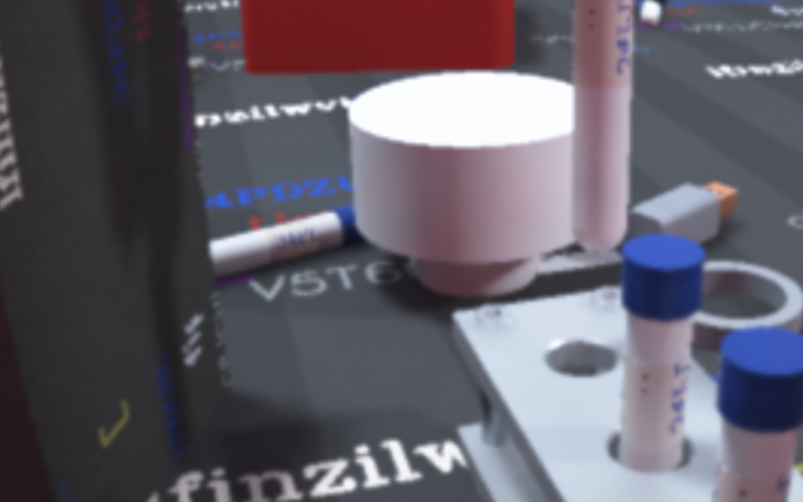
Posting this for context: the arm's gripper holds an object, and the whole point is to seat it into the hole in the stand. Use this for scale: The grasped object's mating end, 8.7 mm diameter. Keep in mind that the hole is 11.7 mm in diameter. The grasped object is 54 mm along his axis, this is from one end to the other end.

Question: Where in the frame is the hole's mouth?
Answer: (581, 356)

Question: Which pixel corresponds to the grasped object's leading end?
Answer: (598, 249)

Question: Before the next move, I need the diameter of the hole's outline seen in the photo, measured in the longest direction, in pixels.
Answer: 73 px

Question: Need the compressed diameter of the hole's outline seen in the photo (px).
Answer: 37 px

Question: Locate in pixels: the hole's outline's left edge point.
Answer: (544, 355)

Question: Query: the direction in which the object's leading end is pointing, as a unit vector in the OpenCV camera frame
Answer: [-0.01, 0.94, 0.34]

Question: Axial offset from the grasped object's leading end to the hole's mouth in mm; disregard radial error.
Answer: 17 mm

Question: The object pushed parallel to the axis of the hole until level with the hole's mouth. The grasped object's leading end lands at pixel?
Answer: (594, 342)

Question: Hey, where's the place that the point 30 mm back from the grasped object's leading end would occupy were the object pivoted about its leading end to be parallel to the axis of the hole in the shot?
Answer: (603, 62)

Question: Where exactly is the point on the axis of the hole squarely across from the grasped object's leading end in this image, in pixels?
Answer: (584, 262)

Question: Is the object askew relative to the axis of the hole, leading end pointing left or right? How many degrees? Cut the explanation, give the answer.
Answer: 0°

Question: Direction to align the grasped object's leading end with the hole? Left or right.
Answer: left

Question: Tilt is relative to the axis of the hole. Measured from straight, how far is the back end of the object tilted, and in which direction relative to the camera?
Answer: 6°, away from the camera

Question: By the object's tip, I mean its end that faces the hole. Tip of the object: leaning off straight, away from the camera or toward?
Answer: Toward

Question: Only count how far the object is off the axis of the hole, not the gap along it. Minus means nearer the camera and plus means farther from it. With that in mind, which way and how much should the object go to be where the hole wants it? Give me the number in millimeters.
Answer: -5 mm

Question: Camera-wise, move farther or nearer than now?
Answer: Nearer
